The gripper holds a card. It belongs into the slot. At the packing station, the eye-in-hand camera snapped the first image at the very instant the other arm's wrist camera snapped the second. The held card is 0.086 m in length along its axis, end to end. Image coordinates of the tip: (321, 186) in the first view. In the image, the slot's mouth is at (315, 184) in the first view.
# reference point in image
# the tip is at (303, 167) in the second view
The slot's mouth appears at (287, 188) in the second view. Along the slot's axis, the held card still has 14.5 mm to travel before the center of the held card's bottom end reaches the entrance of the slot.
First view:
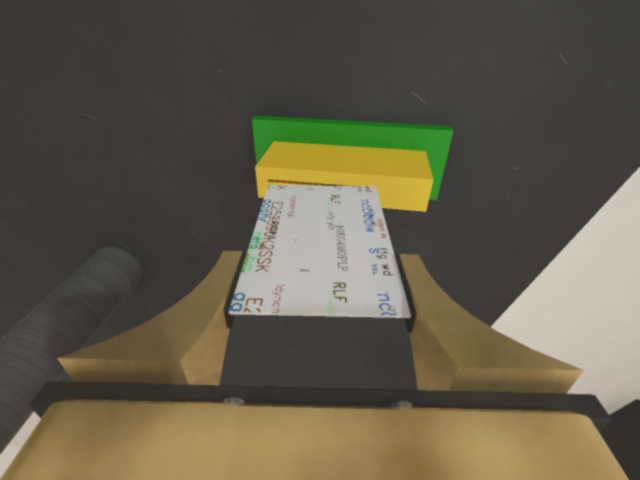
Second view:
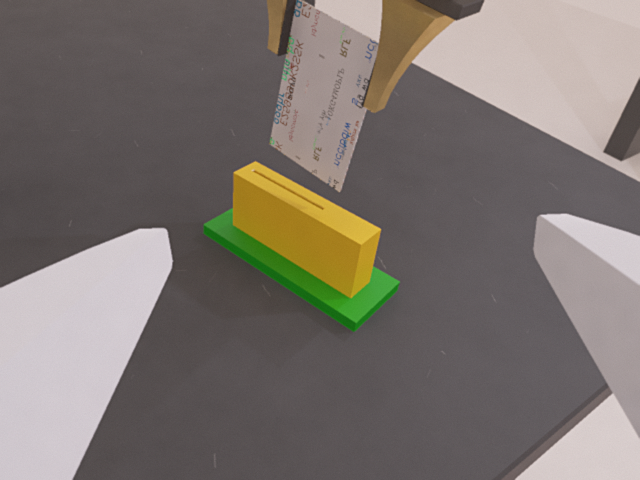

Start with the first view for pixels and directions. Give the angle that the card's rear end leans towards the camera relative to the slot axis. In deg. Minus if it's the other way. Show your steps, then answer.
Tip at (321, 186)
50 mm back along its center line: (320, 244)
If it were straight, that would be at (303, 244)
The difference has a component of 5.2 px closer to the camera
At about 2.06 px/mm, that's 5.2 / 2.06 = 2.5 mm
Its rear end leans asin(2.5 / 50) = 3° that way, so its tip points farther from the camera
Answer: +3

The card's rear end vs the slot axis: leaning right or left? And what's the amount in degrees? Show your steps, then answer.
Tip at (321, 186)
50 mm back along its center line: (320, 244)
If it were straight, that would be at (303, 244)
The difference has a component of 16.6 px right
At about 2.6 px/mm, that's 16.6 / 2.6 = 6.4 mm
Its rear end leans asin(6.4 / 50) = 7° that way, so its tip points left
Answer: 7° right

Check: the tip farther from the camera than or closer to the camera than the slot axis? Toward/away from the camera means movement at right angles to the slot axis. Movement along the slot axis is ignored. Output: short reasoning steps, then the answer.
The first view: tip at (321, 186), slot at (315, 184)
The second view: tip at (303, 167), slot at (287, 188)
Let g be the gap along the axis, d the offset away from the first view's camera, and s the offset to the right in the first view
s ≈ 3.5 mm
In the first view it looks -0.4 mm out along the axis: 0.47 g + 0.88 d - 0.02 s = -0.4
In the second view it looks 13.0 mm out along the axis: 0.83 g - 0.32 d - 0.46 s = 13.0
Solving: g = 14.5 mm, d = -8.1 mm
Answer: closer
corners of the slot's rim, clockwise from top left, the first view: (268, 179), (364, 187), (364, 190), (268, 182)
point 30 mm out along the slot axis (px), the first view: (305, 212)
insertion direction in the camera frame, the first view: [0.16, -0.58, 0.80]
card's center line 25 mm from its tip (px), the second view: (313, 130)
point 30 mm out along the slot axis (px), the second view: (290, 143)
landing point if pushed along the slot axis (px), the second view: (301, 188)
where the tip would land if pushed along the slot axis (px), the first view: (325, 174)

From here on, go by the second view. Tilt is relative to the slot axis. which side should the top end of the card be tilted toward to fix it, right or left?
left
